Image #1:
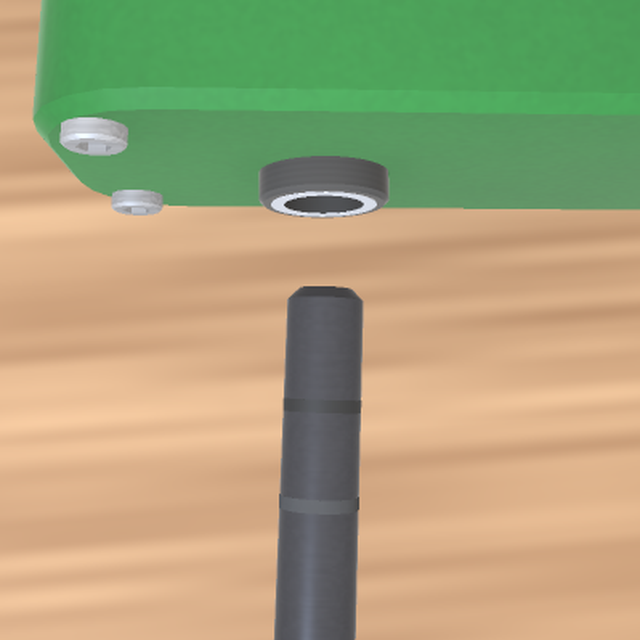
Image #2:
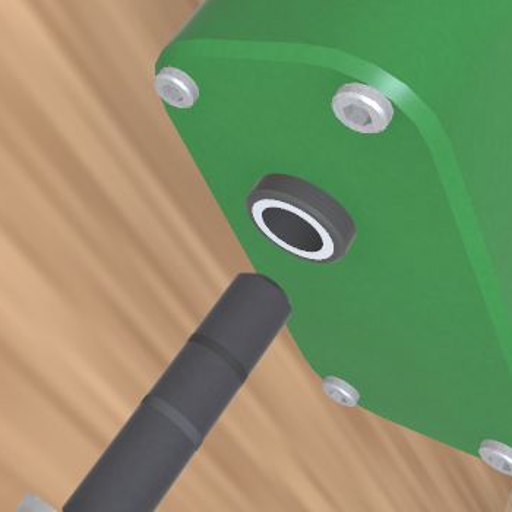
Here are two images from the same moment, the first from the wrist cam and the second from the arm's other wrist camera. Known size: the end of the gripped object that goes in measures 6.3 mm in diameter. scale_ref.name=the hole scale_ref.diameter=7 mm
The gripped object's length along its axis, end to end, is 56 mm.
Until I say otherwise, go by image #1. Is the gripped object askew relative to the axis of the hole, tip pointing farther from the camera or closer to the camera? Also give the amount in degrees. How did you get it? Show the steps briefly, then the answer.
If it were straight, the gripped object would be seen about 82° from end-on
It's seen about 84° from end-on
Its back end leans 84 - 82 = 2° farther from the camera, so its tip points closer to the camera
Final answer: closer, 2 deg
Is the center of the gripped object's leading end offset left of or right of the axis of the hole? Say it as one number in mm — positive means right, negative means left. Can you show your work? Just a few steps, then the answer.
Tip at (325, 288), hole at (323, 204)
Gap along the axis ≈ 7.6 mm
Pushed straight in, it lands at (325, 200)
Its miss has a component of 1.5 px right
Scale that way ≈ 11.58 px/mm
Offset = 1.5 / 11.58 = 0.1 mm
Final answer: 0.1
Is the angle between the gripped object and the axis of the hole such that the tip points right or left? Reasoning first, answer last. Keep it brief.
Tip at (325, 288)
20 mm back along its center line: (317, 541)
If it were straight, that would be at (326, 543)
The difference has a component of 9.1 px left
At about 12.68 px/mm, that's 9.1 / 12.68 = 0.7 mm
Its back end leans asin(0.7 / 20) = 2° that way, so its tip points right
Final answer: right
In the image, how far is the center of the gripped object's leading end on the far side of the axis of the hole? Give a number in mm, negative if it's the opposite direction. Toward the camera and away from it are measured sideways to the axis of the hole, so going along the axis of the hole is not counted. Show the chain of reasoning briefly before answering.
Image #1: tip at (325, 288), hole at (323, 204)
Image #2: tip at (268, 288), hole at (291, 229)
Let g be the gap along the axis, d the offset away from image #1's camera, and s the offset to the right in image #1
s ≈ 0.1 mm
In image #1 it looks 7.0 mm out along the axis: 0.97 g + 0.23 d = 7.0
In image #2 it looks 1.1 mm across the axis (right is positive): -0.77 d + 0.64 s = 1.1
Solving: g = 7.5 mm, d = -1.3 mm
Final answer: -1.3
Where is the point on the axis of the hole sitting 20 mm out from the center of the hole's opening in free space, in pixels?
(324, 442)
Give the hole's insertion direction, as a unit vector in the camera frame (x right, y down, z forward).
[0.00, -0.97, 0.23]
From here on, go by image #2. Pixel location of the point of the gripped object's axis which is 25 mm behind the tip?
(118, 495)
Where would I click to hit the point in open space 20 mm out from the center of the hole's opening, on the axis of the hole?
(192, 383)
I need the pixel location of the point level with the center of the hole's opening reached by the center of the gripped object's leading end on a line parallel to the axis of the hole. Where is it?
(303, 232)
